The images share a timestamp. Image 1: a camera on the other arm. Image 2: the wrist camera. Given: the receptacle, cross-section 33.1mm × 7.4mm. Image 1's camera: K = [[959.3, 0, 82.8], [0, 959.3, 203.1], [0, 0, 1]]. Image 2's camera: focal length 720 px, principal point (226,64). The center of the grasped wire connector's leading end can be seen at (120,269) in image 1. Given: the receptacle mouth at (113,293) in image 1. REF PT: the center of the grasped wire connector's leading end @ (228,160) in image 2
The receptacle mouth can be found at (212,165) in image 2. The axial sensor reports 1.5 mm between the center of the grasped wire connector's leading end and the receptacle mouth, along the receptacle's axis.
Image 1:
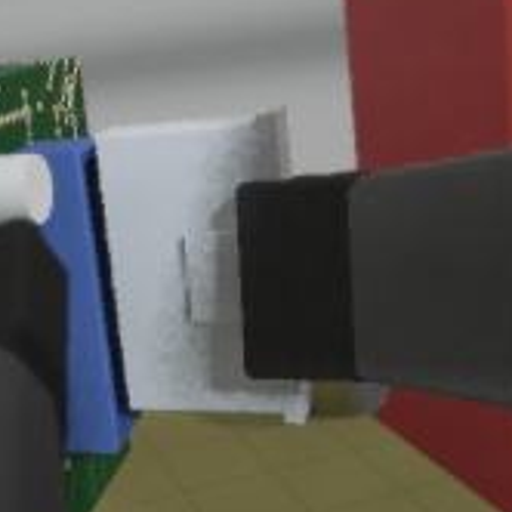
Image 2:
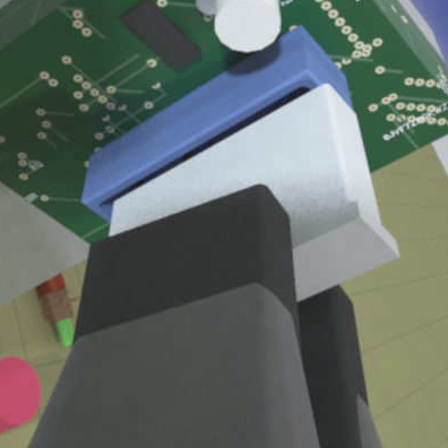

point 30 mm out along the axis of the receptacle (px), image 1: (379,287)
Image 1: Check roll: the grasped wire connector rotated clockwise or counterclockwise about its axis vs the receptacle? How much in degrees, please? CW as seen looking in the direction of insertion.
clockwise, 0.7 degrees
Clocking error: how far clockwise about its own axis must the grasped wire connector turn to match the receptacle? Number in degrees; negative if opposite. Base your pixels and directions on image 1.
-0.7
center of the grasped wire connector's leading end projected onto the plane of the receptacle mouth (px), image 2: (228,152)
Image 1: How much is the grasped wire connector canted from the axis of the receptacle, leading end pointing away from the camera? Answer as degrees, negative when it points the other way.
0.0
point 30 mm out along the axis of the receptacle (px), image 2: (211,401)
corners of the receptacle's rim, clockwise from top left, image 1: (83,161), (104,149), (139,410), (121,437)
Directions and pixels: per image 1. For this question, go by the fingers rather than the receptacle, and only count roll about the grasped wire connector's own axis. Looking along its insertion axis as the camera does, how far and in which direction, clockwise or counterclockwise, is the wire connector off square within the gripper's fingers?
It's 9.3° counterclockwise off square in the fingers.
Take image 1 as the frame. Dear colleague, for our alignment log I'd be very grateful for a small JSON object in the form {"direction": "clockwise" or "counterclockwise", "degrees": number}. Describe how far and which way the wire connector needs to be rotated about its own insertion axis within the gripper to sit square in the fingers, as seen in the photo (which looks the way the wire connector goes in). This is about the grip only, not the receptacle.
{"direction": "clockwise", "degrees": 9.3}
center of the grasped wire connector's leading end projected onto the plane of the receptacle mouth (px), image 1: (108,269)
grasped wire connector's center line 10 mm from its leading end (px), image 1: (204,266)
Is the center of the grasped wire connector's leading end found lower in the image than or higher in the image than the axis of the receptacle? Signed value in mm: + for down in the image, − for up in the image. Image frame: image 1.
-3
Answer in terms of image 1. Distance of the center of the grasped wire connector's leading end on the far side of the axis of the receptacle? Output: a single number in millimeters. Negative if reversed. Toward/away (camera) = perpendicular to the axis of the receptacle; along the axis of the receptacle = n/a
-1
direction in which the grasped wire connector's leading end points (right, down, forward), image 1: [-0.93, 0.05, 0.36]
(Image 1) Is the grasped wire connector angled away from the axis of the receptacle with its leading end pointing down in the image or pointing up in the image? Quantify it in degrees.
0.0 degrees
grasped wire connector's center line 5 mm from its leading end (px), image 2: (229,191)
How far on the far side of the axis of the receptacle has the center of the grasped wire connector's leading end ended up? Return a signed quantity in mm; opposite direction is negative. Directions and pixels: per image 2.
-2
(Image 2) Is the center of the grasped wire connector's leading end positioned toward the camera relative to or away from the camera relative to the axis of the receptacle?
toward
